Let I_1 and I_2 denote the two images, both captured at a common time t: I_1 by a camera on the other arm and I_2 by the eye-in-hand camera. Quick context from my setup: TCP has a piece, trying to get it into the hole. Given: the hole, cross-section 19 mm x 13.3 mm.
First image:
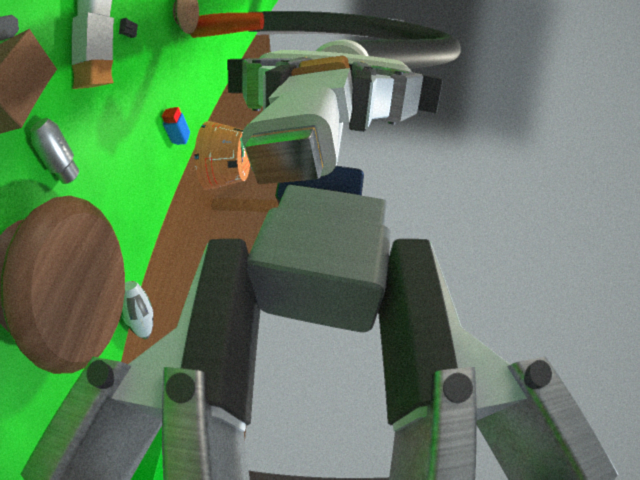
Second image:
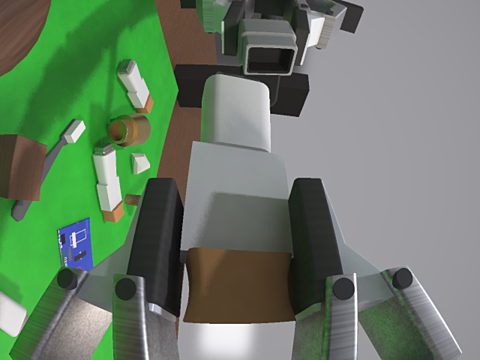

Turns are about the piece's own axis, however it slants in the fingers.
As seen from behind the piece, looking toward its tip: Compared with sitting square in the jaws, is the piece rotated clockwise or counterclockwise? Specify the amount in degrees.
Clockwise, 13.1 degrees
